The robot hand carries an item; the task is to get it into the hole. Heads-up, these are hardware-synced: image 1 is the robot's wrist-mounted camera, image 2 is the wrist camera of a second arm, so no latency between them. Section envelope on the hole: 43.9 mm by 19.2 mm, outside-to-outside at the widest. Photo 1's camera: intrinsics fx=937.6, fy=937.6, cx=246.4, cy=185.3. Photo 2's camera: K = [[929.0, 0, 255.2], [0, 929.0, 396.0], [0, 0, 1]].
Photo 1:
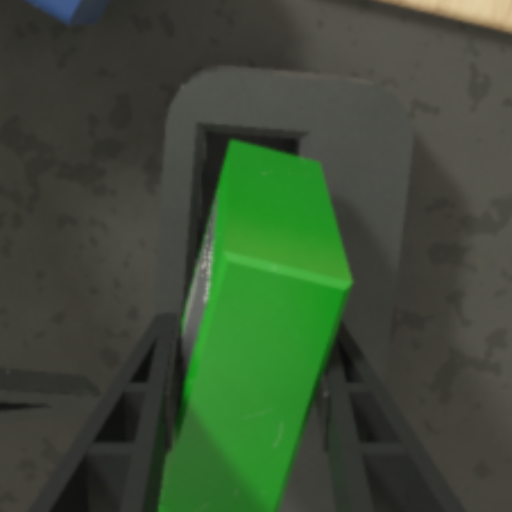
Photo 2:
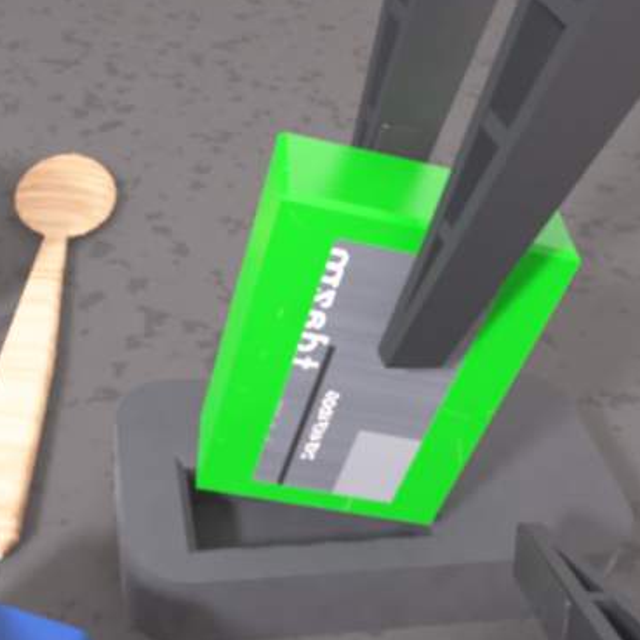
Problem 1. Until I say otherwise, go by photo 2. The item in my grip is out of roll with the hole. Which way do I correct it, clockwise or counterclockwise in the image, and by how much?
Counterclockwise, by 10°.
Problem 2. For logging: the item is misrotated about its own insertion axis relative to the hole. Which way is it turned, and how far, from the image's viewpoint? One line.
clockwise 10 degrees
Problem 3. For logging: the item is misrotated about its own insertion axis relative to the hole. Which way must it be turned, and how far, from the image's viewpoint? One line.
counterclockwise 10 degrees
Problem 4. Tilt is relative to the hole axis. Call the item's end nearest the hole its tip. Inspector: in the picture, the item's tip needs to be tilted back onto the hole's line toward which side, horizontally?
Right
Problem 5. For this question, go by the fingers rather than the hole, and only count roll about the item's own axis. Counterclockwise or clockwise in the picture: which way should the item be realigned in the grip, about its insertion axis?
counterclockwise
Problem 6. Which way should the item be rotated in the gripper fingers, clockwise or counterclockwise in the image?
Counterclockwise
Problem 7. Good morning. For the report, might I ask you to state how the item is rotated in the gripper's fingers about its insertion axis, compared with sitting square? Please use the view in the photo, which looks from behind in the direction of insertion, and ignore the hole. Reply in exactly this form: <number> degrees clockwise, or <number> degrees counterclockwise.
15 degrees clockwise
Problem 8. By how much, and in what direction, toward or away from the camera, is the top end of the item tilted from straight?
3° away from the camera
